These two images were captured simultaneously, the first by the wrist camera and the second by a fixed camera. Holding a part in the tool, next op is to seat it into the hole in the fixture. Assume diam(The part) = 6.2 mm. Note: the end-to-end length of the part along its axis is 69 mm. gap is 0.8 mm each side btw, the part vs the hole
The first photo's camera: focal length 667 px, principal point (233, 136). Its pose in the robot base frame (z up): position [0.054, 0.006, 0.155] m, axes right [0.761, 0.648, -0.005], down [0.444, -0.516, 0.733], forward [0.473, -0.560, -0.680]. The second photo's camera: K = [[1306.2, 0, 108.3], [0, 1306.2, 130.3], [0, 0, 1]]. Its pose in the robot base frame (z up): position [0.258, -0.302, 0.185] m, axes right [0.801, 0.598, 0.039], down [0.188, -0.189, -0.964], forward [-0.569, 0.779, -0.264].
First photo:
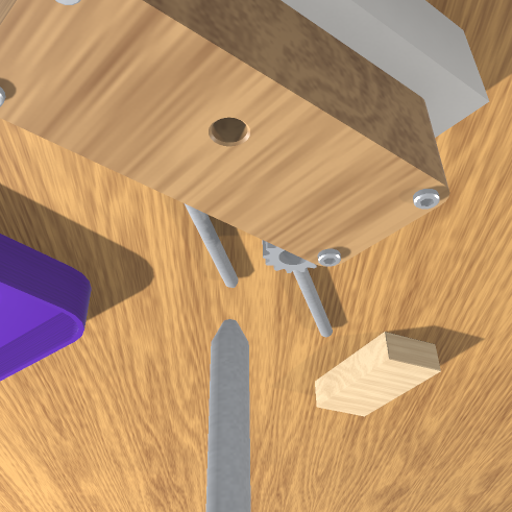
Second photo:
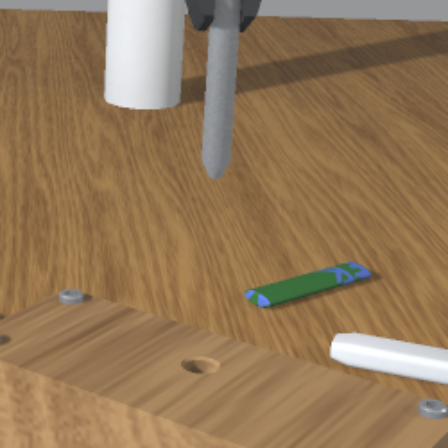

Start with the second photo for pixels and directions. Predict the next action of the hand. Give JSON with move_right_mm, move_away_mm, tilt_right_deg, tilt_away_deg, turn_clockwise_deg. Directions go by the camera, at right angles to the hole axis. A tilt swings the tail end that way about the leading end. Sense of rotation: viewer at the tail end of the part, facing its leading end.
{"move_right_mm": -0.5, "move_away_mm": -0.4, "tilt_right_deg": 0, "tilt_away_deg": 0, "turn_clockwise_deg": 0}
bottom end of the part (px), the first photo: (230, 322)
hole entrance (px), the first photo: (229, 132)
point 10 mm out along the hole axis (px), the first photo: (228, 168)
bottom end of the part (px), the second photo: (214, 177)
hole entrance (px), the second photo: (200, 365)
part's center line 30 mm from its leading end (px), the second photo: (223, 39)
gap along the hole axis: 44 mm
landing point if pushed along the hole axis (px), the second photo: (202, 364)
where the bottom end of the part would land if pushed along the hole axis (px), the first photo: (231, 131)
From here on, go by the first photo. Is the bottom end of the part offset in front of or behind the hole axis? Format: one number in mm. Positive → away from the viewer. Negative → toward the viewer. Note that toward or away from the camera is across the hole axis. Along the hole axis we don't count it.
0
